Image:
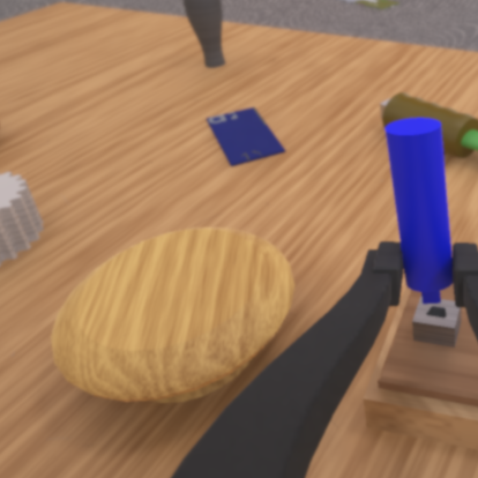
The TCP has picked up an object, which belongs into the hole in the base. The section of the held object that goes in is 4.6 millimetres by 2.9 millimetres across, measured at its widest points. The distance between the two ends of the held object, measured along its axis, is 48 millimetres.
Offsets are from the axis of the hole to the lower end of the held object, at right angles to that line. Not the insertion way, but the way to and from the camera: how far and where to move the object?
4.8 mm farther from the camera
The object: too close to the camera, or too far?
Too close
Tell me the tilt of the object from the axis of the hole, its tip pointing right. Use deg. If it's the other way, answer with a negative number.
3.5
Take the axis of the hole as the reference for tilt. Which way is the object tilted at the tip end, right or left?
Right
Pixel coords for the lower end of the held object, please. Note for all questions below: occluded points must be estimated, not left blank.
(431, 299)
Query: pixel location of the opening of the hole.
(437, 311)
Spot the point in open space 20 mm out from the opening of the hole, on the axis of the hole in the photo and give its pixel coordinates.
(435, 251)
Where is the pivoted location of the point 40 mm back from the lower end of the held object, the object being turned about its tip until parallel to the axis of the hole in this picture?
(427, 161)
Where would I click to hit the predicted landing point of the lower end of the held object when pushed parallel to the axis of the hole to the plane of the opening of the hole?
(432, 325)
